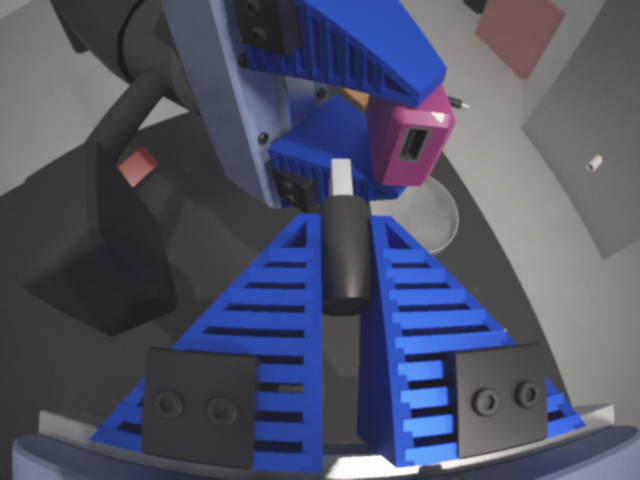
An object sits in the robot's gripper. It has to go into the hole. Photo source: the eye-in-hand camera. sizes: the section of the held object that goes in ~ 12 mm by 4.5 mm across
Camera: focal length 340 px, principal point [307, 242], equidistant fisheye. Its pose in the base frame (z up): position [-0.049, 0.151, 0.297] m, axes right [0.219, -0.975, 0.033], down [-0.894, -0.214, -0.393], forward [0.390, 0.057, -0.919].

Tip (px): [339, 173]
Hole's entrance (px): [413, 145]
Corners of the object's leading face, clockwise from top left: [331, 158], [350, 158], [346, 186], [329, 186]
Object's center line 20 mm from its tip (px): [342, 246]
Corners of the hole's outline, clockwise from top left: [410, 128], [428, 130], [415, 160], [399, 158]
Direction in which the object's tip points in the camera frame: [0.01, -0.91, 0.42]
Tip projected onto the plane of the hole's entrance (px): [337, 146]
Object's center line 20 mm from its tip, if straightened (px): [341, 246]

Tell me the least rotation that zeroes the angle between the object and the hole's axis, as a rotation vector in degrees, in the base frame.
[0, 0, 0]

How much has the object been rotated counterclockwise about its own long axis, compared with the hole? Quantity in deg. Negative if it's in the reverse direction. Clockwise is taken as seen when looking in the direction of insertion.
1.5

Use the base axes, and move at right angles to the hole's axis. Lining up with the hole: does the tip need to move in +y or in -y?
-y

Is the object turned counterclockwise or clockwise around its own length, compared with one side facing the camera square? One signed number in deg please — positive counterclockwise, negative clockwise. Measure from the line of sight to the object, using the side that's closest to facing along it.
-5.6

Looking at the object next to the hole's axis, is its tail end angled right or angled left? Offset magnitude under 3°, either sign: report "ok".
ok

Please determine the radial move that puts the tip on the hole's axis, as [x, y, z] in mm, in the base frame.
[4.2, -19.7, 2.8]
